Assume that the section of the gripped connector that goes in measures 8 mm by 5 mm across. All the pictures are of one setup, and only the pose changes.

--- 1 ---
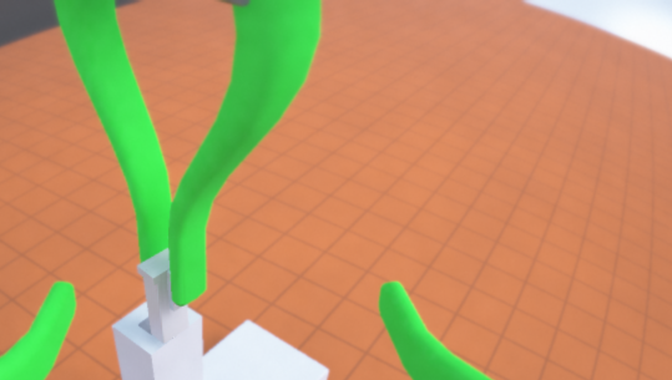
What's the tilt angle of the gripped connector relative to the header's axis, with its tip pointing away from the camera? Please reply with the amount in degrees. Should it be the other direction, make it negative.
1

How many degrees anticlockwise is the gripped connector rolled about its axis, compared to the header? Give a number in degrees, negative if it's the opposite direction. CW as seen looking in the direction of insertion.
-5
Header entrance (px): (156, 321)
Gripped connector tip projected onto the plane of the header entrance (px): (170, 333)
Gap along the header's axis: 1.2 mm

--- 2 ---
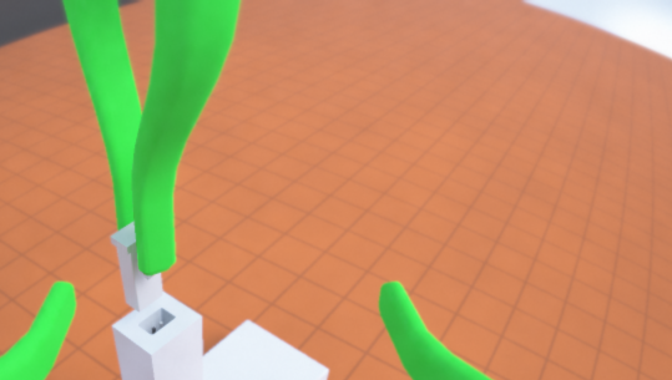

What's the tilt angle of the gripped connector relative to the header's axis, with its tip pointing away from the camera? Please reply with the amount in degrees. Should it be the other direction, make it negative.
3

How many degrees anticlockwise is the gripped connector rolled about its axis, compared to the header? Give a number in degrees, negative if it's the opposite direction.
-1
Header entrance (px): (156, 321)
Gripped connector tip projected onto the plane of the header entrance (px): (146, 313)
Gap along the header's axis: 4.8 mm

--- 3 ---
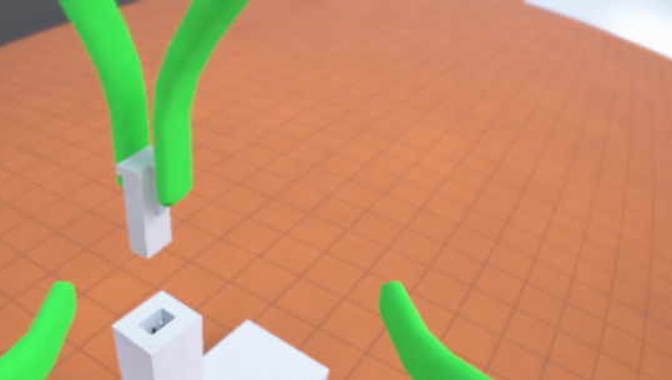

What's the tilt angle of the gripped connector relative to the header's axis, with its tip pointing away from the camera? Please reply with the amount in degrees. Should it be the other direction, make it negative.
0

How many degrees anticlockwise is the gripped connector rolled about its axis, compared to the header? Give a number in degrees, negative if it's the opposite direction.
6
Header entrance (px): (156, 321)
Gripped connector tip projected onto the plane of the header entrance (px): (158, 326)
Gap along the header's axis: 24.1 mm

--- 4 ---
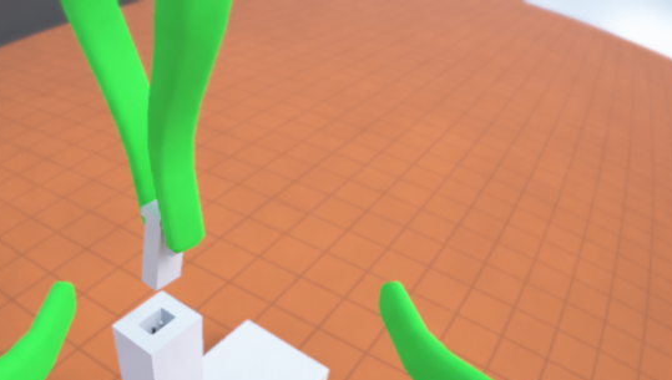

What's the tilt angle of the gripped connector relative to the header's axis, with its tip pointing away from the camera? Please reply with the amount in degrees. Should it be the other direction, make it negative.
3

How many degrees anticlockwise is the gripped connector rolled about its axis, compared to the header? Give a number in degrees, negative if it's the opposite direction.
0
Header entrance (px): (156, 321)
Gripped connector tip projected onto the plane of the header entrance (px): (164, 314)
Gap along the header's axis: 11.8 mm
